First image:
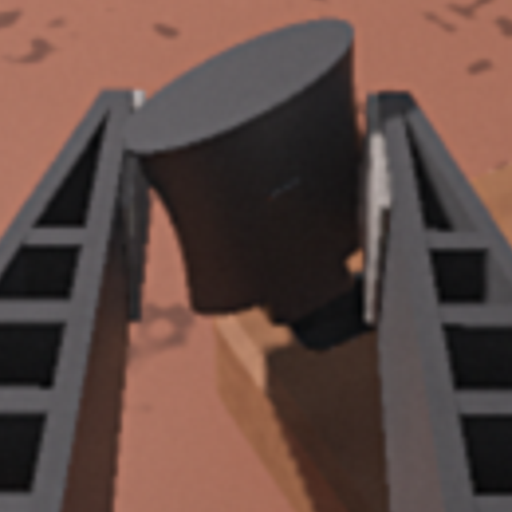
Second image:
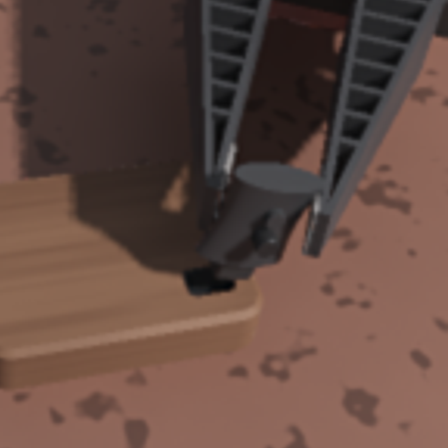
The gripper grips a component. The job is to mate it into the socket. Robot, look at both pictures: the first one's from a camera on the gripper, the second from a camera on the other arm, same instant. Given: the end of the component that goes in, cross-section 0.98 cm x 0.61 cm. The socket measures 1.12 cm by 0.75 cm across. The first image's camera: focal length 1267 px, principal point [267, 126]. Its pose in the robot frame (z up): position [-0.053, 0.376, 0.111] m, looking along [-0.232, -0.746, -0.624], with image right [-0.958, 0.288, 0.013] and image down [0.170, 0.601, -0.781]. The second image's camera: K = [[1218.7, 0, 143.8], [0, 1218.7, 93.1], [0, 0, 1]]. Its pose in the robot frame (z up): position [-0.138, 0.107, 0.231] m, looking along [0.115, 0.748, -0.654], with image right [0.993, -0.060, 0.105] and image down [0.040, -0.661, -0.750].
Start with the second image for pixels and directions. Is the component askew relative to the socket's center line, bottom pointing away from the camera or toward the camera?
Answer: Toward

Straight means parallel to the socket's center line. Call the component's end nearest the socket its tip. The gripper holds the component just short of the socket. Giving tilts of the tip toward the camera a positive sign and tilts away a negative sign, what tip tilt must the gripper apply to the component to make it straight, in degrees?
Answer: -6.8°

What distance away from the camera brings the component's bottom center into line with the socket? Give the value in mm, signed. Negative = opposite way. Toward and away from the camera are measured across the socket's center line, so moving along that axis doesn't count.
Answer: -1.0

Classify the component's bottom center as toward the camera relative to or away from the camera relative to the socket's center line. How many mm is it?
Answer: 1.0 mm away

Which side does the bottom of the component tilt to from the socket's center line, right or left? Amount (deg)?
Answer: 12.6 degrees left

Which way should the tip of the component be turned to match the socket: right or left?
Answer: Right

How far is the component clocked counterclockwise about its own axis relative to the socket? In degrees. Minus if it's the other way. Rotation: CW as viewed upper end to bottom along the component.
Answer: -2.2

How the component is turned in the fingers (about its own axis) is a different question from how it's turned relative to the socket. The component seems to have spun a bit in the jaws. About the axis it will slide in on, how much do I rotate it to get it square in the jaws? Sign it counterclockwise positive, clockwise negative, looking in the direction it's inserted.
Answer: -27.9°

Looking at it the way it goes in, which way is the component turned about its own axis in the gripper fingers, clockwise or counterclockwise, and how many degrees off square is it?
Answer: 27.9° counterclockwise
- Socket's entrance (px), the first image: [339, 309]
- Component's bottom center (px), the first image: [302, 289]
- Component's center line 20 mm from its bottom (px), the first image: [262, 160]
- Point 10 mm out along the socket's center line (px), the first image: [344, 240]
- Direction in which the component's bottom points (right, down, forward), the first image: [0.20, 0.68, 0.70]
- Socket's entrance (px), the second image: [209, 280]
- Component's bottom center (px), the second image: [229, 269]
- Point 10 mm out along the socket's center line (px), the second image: [215, 251]
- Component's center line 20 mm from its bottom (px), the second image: [263, 209]
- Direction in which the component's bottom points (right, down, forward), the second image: [-0.34, 0.75, 0.57]
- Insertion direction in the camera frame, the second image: [-0.11, 0.75, 0.65]
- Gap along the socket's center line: 4.0 mm
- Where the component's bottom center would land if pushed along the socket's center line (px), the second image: [226, 281]
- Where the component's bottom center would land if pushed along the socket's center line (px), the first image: [301, 316]

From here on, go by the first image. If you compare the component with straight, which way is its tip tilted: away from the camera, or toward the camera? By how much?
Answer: Away from the camera, 7.9 degrees

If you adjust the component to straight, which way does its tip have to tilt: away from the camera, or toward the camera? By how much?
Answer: Toward the camera, 7.9 degrees

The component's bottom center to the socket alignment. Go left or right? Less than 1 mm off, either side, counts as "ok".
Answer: Right

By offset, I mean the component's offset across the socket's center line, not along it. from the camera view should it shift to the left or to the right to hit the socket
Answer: to the right
